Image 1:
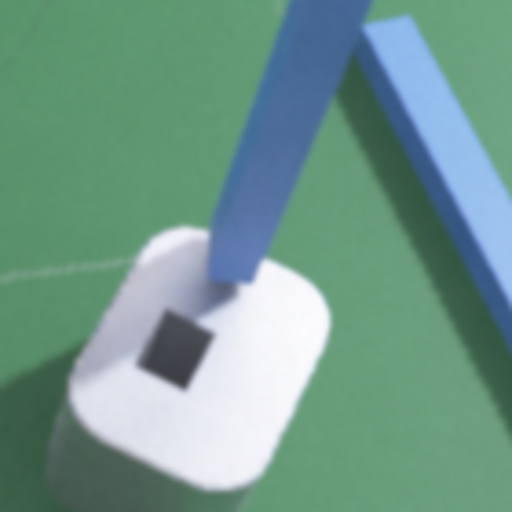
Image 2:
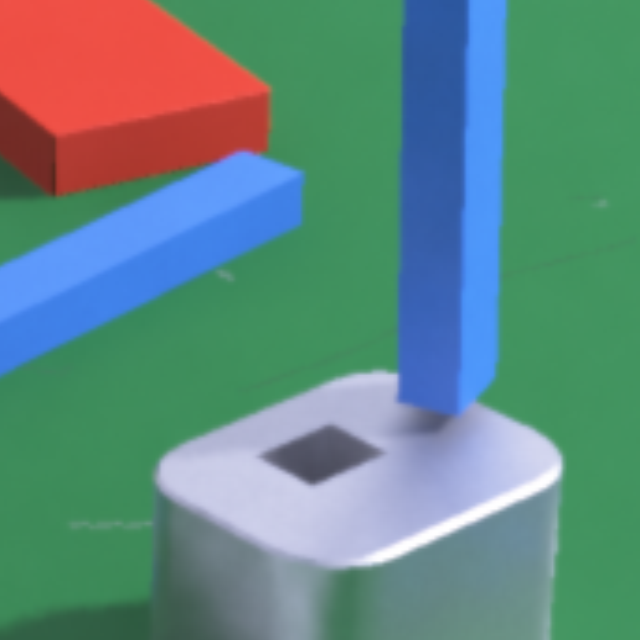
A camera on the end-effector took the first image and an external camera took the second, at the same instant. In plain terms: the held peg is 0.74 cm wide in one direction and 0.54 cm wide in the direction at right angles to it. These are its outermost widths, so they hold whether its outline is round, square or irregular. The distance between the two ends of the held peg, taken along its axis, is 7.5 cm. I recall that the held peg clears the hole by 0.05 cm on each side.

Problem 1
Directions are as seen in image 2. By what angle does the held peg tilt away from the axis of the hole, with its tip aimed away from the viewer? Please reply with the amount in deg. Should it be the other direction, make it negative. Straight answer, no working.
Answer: 1
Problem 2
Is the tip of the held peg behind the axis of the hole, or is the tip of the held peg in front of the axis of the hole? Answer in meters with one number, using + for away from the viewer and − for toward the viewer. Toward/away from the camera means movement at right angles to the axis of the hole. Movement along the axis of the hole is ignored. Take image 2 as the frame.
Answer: 0.0096
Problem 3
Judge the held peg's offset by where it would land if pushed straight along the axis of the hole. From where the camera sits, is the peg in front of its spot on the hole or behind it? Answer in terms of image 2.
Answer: behind
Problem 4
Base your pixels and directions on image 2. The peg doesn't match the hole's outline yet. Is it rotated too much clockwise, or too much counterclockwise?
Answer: It's rotated too much counterclockwise.
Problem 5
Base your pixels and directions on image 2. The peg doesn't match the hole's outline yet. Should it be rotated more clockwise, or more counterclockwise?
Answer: It should be rotated more clockwise.
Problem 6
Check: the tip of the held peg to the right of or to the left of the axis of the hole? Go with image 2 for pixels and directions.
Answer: right
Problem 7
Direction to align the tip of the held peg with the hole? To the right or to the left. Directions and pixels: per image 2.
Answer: left
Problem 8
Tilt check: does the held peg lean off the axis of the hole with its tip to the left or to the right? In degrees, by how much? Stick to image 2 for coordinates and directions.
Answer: right, 2 degrees
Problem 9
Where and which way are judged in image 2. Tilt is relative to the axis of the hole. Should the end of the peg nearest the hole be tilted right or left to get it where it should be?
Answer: left
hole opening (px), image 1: [175, 349]
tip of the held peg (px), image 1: [231, 253]
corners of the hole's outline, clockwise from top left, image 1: [165, 307], [217, 333], [186, 392], [132, 366]
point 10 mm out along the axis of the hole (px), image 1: [193, 305]
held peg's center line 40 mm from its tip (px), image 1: [310, 50]
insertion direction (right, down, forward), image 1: [-0.28, 0.51, 0.81]
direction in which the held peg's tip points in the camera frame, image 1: [-0.26, 0.48, 0.84]
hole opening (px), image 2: [321, 454]
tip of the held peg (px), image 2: [446, 389]
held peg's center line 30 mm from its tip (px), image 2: [453, 53]
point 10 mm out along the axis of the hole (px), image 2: [327, 342]
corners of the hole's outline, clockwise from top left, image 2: [254, 456], [330, 423], [388, 452], [312, 486]
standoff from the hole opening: 0.0014 m
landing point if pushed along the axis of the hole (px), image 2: [445, 404]
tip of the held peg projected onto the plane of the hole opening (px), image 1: [228, 260]
